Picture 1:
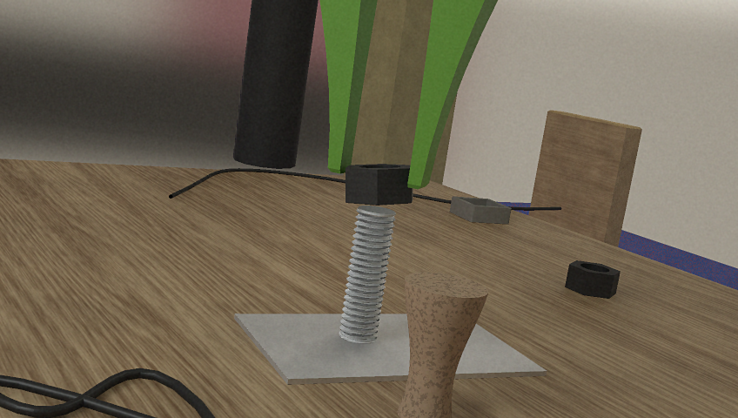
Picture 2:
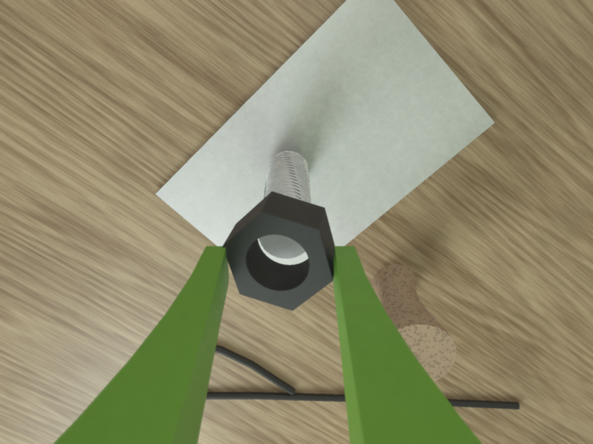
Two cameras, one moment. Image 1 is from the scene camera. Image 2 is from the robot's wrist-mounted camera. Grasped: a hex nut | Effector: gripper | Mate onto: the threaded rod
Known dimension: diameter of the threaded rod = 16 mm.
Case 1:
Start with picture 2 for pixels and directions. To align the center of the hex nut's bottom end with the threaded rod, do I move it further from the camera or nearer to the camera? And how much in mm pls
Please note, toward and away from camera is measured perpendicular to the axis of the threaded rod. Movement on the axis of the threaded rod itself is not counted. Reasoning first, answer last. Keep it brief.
Picture 2: leading end at [286, 238], threaded rod at [285, 236]
Picture 1: leading end at [379, 201], threaded rod at [376, 209]
Let g be the gap along the axis, d the offset away from picture 2's camera, and s the offset to the right in picture 2
s ≈ 0.3 mm
In picture 2 it looks 0.6 mm out along the axis: 0.47 g + 0.88 d = 0.6
In picture 1 it looks 3.6 mm out along the axis: 0.98 g - 0.17 d - 0.06 s = 3.6
Solving: g = 3.5 mm, d = -1.2 mm
Answer: Further, 1.2 mm

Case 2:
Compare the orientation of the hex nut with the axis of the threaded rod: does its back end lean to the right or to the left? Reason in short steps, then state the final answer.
Leading end at [286, 238]
10 mm back along its center line: [280, 256]
If it were straight, that would be at [286, 257]
The difference has a component of 6.1 px to the left
At about 3.83 px/mm, that's 6.1 / 3.83 = 1.6 mm
Its back end leans asin(1.6 / 10) = 9° that way, so its leading end points to the right
Answer: Left

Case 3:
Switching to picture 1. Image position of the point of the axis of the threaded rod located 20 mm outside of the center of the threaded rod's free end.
[384, 159]

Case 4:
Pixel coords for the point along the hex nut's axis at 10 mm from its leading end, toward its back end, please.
[379, 175]

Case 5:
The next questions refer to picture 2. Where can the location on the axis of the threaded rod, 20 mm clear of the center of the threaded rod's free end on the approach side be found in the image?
[284, 274]

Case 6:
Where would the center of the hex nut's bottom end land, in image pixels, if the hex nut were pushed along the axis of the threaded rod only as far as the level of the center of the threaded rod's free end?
[286, 233]

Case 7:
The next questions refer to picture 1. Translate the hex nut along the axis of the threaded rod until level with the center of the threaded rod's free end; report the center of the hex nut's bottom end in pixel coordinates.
[378, 209]

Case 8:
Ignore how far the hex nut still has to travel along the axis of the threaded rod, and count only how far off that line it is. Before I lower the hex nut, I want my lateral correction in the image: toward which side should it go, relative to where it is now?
The left.

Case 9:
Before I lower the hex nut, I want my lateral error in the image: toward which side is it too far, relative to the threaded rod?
The right.

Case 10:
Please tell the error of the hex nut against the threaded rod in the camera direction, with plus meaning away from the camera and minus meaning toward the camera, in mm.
+0.9 mm

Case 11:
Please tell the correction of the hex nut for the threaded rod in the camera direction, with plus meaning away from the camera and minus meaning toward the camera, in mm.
-0.9 mm
